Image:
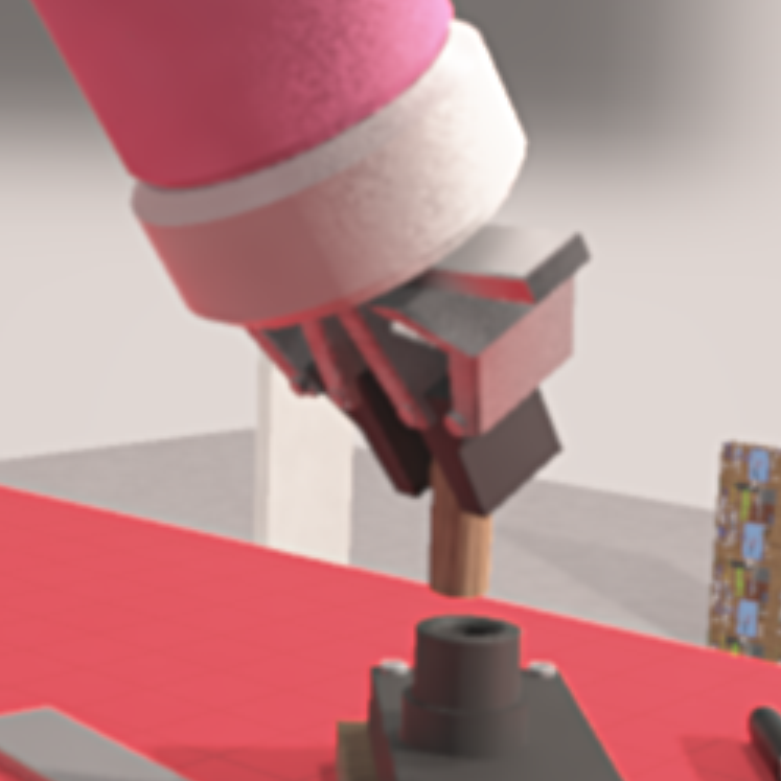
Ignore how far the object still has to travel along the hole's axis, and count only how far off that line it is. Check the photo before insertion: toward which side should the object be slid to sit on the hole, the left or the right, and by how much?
The right, 2.6 mm
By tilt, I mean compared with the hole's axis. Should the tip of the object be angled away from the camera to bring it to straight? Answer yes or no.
no
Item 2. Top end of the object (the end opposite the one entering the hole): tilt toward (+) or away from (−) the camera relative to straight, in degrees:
11°
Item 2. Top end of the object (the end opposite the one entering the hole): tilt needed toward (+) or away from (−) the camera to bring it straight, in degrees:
-11°
